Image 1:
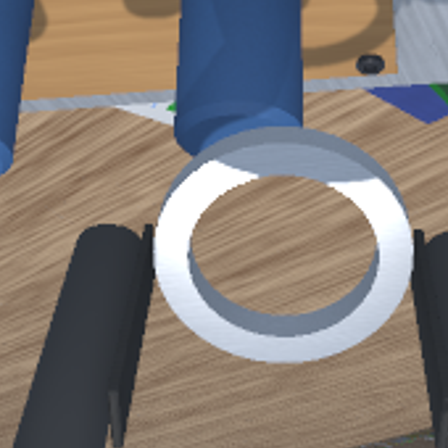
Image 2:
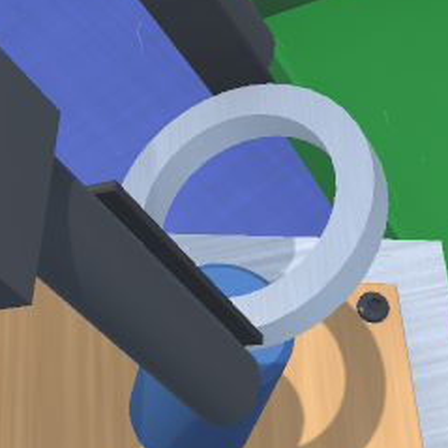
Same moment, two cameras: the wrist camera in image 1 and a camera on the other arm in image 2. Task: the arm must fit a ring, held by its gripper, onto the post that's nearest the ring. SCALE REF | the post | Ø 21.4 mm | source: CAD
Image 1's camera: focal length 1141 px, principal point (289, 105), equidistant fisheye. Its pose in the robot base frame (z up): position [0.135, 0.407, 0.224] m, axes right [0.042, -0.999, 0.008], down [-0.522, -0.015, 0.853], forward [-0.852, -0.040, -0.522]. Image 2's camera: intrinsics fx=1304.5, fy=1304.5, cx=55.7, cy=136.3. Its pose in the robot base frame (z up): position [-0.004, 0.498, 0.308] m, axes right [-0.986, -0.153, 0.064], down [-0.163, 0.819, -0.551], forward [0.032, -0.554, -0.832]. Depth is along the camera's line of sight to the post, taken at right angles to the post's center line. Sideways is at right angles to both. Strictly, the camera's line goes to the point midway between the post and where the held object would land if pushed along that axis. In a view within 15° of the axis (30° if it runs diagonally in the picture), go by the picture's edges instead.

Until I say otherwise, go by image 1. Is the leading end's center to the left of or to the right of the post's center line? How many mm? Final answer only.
Right, 7.3 mm
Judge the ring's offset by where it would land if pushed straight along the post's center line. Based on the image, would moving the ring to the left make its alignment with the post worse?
No
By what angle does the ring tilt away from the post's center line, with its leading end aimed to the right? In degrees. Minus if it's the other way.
1
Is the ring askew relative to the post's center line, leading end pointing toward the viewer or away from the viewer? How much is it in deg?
Away, 34°
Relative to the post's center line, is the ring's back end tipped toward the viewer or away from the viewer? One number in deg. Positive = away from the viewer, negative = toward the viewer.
-34
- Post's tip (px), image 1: (238, 143)
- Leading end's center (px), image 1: (283, 239)
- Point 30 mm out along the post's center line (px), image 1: (236, 314)
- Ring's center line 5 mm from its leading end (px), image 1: (283, 256)
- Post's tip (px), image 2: (226, 321)
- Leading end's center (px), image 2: (252, 223)
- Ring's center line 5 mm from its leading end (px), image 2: (238, 206)
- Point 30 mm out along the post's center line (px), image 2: (266, 222)
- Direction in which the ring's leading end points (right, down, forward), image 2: [0.50, 0.52, 0.69]
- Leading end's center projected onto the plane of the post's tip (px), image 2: (231, 279)
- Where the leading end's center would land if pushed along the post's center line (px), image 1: (283, 144)
